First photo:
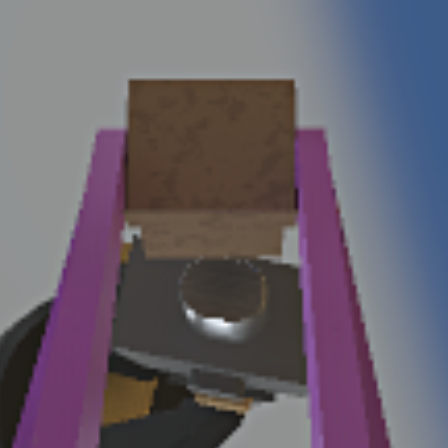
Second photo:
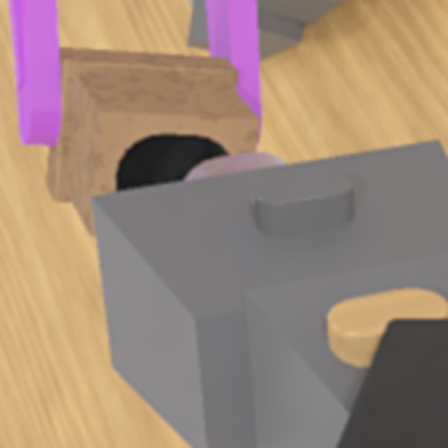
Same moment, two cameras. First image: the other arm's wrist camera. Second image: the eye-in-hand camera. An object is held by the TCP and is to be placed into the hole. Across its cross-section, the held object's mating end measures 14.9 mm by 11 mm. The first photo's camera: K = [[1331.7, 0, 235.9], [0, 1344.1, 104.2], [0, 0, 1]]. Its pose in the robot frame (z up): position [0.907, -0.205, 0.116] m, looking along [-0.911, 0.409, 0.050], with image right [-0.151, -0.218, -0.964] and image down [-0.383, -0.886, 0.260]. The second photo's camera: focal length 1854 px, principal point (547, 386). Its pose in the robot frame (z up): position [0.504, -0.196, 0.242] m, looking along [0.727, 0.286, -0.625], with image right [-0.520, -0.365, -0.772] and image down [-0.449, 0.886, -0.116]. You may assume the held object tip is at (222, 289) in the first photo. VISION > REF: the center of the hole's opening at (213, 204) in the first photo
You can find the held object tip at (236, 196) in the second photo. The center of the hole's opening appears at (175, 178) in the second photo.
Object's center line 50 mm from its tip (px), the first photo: (232, 348)
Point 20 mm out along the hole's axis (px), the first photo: (215, 247)
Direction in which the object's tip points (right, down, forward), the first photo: [-0.03, -0.37, -0.93]
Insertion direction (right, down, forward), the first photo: [0.00, -0.42, -0.91]
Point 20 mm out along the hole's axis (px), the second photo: (214, 233)
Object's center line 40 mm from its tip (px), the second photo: (348, 353)
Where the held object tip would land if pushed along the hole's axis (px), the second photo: (189, 133)
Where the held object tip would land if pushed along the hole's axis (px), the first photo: (221, 242)
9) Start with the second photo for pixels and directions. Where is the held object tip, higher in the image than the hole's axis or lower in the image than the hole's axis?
Higher
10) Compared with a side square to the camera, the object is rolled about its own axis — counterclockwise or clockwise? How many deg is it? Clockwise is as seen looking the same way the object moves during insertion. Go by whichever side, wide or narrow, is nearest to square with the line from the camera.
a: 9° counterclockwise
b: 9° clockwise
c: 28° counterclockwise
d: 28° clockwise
d
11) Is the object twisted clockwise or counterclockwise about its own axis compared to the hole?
Counterclockwise
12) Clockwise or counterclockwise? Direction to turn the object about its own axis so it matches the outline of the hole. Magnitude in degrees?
Clockwise, 11°
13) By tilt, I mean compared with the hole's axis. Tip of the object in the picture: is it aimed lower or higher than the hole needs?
higher
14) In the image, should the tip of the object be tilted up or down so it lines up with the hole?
down
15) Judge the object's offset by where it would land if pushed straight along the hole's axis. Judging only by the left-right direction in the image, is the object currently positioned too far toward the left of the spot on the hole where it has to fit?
No
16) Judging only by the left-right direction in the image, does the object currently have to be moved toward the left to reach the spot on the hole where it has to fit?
Yes
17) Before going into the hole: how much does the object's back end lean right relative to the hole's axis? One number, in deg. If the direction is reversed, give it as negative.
+1
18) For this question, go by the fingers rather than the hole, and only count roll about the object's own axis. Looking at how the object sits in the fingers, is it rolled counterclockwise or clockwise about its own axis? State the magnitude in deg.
0°
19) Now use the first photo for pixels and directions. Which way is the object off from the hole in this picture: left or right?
right
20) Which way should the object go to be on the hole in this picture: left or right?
left
